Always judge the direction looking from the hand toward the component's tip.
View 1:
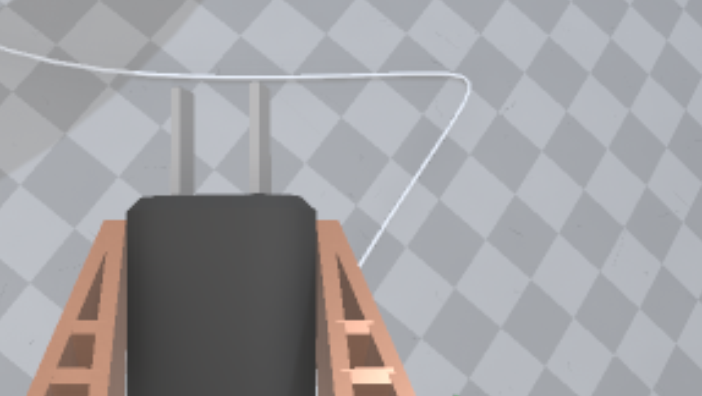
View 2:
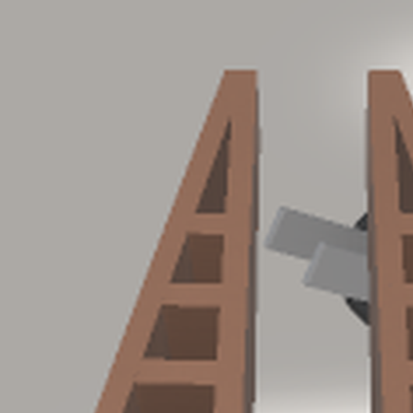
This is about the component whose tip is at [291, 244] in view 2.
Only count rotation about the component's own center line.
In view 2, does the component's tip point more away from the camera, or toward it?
toward
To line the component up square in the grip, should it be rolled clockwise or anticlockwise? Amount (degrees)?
clockwise, 19.0°
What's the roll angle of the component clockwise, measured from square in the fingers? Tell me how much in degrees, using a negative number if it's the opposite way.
-19.0
